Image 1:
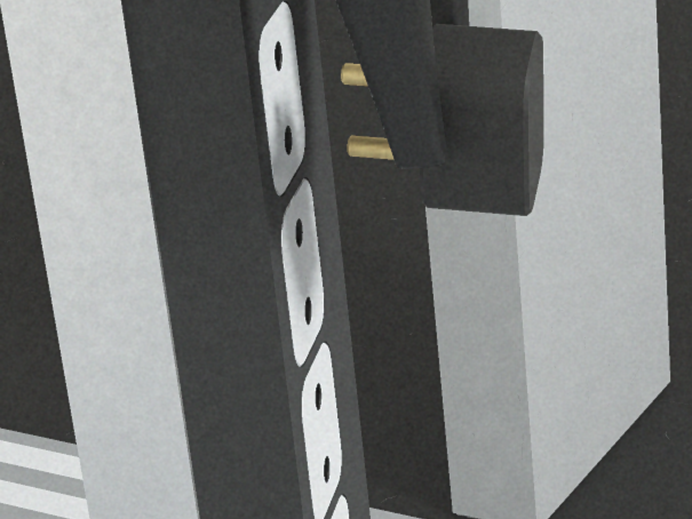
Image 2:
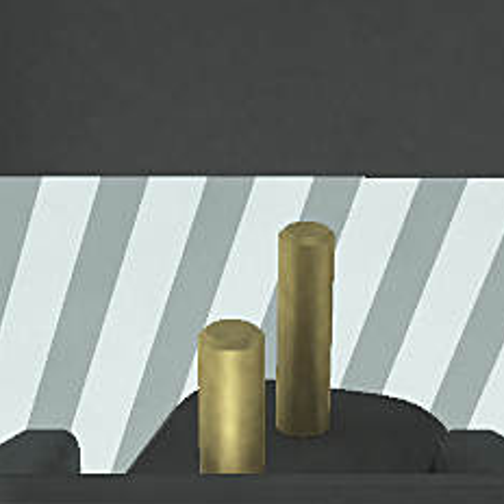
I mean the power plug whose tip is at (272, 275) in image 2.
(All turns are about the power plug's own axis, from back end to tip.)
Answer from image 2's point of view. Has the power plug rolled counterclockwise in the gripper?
no
